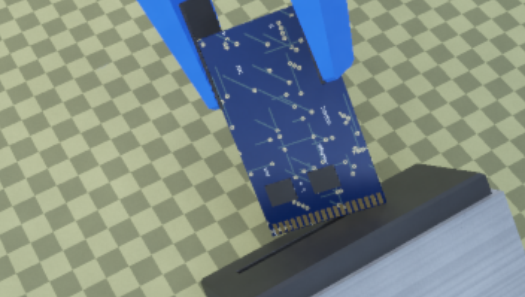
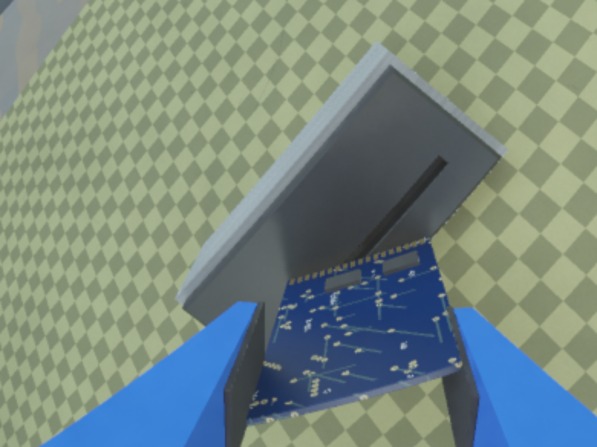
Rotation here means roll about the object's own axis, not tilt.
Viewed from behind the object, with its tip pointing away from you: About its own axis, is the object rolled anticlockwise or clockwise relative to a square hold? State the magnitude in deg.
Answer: anticlockwise, 20 degrees
